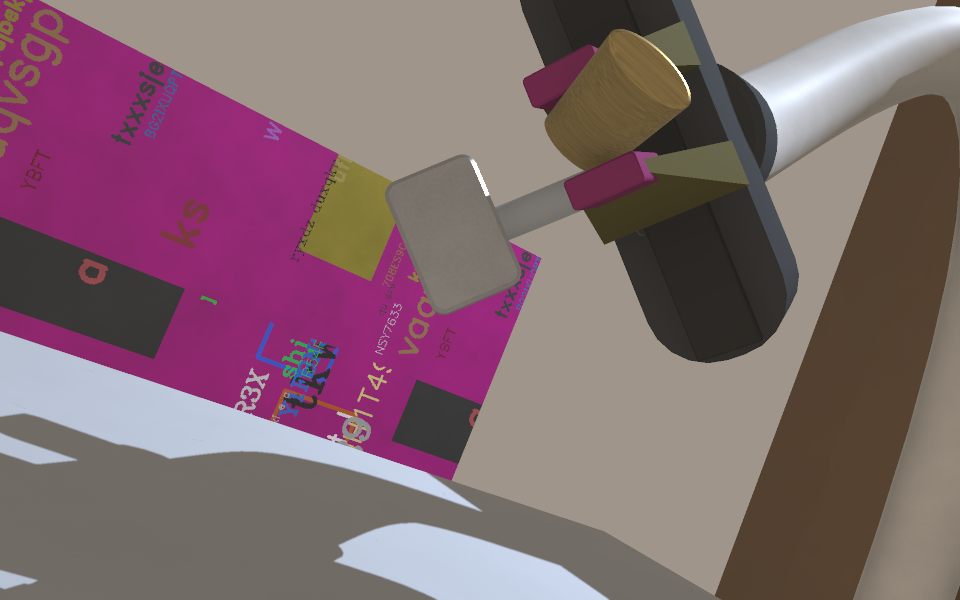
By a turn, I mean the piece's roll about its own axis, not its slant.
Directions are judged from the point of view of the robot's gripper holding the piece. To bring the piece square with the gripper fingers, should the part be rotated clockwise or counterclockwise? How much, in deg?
counterclockwise, 26°
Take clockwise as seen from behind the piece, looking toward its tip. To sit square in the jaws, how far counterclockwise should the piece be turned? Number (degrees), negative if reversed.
26
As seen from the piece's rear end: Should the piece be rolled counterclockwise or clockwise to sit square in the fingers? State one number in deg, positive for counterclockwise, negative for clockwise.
26
